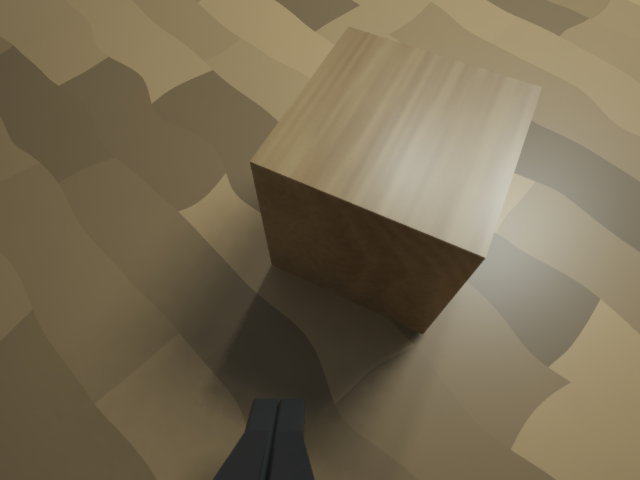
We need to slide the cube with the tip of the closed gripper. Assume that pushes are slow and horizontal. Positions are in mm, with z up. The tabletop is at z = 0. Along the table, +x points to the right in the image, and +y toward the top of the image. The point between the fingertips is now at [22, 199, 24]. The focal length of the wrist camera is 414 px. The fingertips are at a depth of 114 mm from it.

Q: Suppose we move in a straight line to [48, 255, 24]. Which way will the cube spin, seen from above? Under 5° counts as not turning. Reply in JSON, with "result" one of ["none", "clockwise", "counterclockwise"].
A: {"result": "none"}

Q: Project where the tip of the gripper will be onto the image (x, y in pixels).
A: [362, 234]
